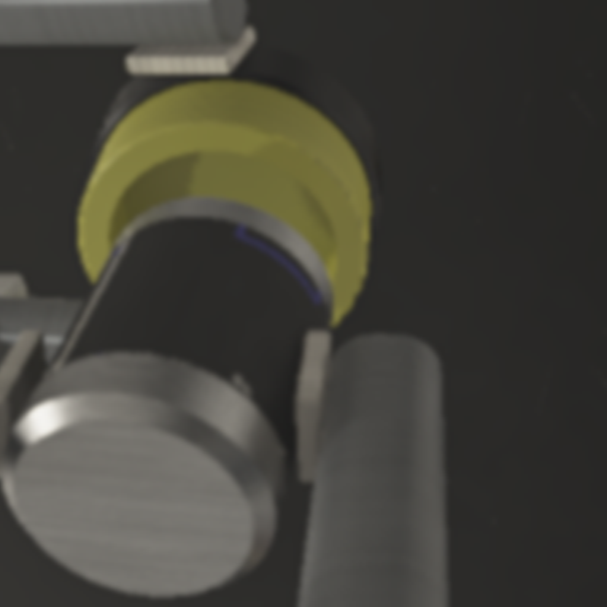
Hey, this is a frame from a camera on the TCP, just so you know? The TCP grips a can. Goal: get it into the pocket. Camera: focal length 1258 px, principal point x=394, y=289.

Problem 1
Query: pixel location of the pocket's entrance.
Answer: x=223, y=250

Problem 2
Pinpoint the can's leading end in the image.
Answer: x=225, y=286

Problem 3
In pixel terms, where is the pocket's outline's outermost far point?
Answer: x=204, y=337

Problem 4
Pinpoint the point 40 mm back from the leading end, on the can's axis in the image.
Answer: x=139, y=495

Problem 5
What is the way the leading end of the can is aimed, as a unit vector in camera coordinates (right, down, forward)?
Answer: [0.13, -0.58, 0.80]

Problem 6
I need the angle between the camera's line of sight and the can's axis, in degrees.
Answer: 39 degrees

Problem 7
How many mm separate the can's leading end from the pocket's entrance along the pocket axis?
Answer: 14.2 mm

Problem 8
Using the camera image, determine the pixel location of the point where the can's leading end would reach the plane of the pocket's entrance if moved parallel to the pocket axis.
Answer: x=237, y=229

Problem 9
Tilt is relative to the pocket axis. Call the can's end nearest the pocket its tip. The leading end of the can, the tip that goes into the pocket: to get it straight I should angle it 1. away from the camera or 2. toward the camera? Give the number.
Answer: 1

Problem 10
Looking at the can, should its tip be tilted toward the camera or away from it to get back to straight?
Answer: away

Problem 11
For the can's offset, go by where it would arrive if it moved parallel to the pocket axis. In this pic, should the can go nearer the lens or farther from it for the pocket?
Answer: Farther

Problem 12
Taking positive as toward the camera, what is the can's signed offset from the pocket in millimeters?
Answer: +4.2 mm

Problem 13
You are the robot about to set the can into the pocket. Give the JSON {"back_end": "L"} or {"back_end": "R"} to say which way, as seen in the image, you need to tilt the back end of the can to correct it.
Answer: {"back_end": "R"}

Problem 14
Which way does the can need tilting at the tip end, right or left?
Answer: Left

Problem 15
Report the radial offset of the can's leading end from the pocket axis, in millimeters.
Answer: 4.4 mm
